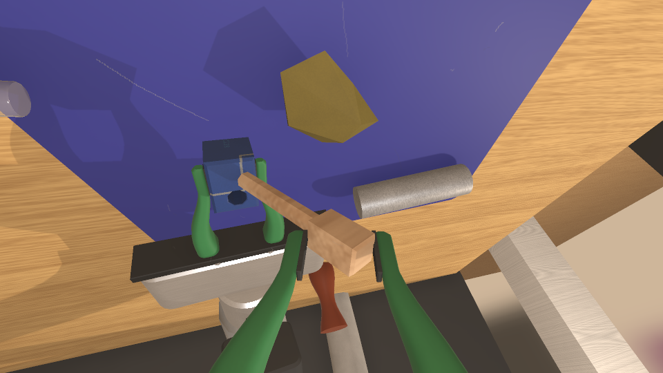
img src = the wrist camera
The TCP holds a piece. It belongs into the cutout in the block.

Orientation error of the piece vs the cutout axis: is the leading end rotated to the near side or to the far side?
Far side
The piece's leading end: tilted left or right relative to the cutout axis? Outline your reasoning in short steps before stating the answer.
Leading end at (245, 180)
50 mm back along its center line: (320, 228)
If it were straight, that would be at (264, 263)
The difference has a component of 62.3 px right
At about 2.87 px/mm, that's 62.3 / 2.87 = 21.7 mm
Its tail end leans asin(21.7 / 50) = 26° that way, so its leading end points left
=> Left
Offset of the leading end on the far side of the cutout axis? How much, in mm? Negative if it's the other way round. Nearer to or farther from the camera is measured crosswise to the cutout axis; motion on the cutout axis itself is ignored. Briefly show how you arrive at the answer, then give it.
Leading end at (245, 180), cutout at (237, 198)
Gap along the axis ≈ 2.4 mm
Pushed straight in, it lands at (244, 177)
Its miss has a component of 19.2 px to the near side
Scale that way ≈ 1.67 px/mm
Offset = 19.2 / 1.67 = 11.5 mm
=> -11.5
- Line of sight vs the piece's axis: 39 deg
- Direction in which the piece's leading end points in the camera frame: [-0.72, -0.36, 0.59]
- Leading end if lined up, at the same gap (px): (237, 201)
